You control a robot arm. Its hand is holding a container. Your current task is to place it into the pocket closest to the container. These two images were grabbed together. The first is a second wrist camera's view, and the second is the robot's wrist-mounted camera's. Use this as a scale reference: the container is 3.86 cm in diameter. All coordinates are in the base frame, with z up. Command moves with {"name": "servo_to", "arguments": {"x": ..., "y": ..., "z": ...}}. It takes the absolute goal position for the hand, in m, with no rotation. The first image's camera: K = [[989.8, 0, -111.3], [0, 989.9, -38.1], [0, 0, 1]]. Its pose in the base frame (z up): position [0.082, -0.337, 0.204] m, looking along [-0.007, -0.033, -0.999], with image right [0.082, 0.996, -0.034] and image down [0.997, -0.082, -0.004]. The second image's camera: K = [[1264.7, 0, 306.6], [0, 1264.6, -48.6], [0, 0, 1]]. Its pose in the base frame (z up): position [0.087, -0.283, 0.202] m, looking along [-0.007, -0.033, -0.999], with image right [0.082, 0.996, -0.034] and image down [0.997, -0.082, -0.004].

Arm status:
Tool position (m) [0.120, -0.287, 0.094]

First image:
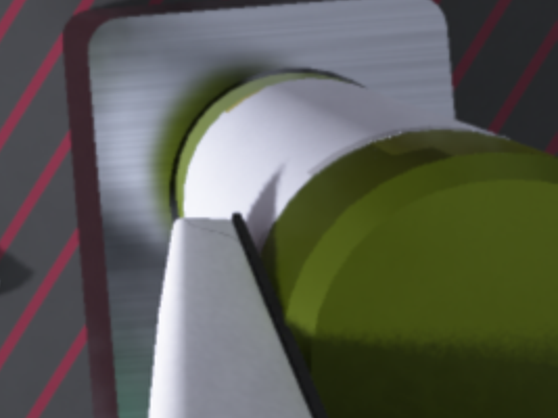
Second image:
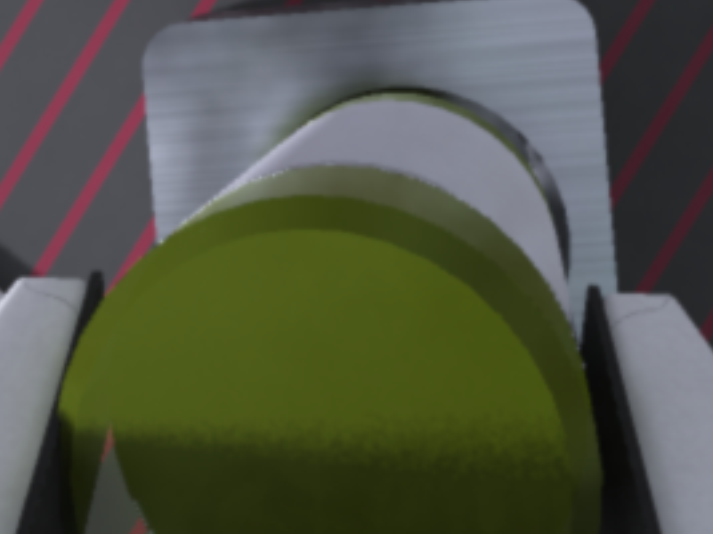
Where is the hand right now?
[0.120, -0.287, 0.094]

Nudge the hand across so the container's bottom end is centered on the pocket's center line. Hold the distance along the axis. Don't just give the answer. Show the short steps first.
Now at [0.120, -0.287, 0.094]
Move by [0.001, 0.001, 0.000]
x: 0.120 + 0.001 = 0.121
y: -0.287 + 0.001 = -0.286
z: 0.094 + 0.000 = 0.094
Answer: {"name": "servo_to", "arguments": {"x": 0.121, "y": -0.286, "z": 0.094}}
